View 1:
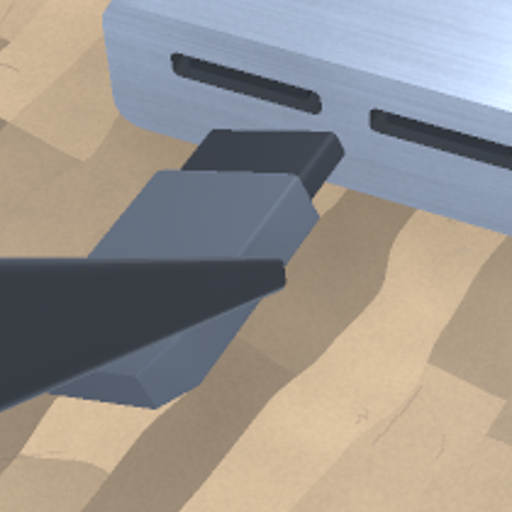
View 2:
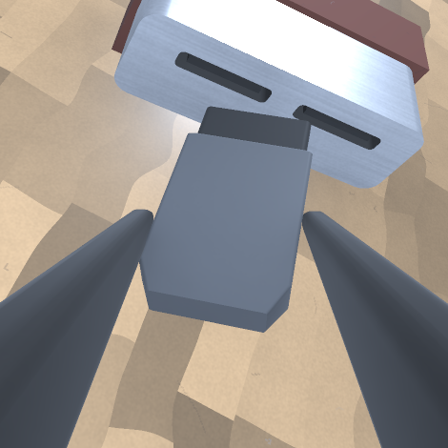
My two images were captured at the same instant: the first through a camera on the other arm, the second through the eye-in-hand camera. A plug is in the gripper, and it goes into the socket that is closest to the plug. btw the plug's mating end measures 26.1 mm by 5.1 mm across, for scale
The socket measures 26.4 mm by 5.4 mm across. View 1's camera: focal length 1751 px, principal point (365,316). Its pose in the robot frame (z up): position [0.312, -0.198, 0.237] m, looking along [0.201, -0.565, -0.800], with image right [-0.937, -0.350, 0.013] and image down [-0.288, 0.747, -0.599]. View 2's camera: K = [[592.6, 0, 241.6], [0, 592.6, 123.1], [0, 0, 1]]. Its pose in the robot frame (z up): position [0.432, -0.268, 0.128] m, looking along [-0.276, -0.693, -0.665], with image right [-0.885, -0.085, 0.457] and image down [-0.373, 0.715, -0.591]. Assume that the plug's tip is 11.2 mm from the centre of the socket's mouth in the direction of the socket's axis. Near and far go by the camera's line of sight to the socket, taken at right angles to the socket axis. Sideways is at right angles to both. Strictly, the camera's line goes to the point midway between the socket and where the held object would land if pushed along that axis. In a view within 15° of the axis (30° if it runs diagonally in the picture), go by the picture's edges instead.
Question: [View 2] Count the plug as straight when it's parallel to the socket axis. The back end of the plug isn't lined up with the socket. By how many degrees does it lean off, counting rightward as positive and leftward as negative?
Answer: -7°

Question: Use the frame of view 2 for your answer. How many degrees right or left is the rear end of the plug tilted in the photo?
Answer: 7° left.

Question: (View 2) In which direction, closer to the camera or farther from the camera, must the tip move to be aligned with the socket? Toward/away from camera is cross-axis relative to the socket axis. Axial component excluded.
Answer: closer

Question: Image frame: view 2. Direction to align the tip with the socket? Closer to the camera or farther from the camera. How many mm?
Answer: closer, 2.5 mm

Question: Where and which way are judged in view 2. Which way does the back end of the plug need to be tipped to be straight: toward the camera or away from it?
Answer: The back end needs to be tipped away from the camera.

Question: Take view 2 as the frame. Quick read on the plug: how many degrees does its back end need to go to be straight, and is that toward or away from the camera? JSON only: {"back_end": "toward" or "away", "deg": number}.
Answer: {"back_end": "away", "deg": 3}

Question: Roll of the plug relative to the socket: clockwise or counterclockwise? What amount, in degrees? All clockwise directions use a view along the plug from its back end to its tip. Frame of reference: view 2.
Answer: counterclockwise, 26 degrees

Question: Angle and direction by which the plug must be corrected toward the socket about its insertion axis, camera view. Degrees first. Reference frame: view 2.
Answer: 26° clockwise
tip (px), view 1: (276,141)
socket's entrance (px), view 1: (245,83)
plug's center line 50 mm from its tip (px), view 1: (101,369)
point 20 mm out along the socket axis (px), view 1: (195,169)
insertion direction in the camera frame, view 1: [0.35, -0.75, 0.57]
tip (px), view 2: (258,120)
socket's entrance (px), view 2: (224,78)
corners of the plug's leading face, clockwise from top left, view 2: (206,104), (311,120), (309,136), (207,120)
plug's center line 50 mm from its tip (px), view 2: (210,296)
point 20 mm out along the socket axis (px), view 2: (214,134)
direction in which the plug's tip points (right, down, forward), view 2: [0.20, -0.66, 0.73]
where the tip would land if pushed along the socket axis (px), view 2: (261,89)
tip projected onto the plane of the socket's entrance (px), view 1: (303,93)

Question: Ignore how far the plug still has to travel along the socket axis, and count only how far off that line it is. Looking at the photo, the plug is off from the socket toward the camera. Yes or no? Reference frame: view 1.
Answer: Yes
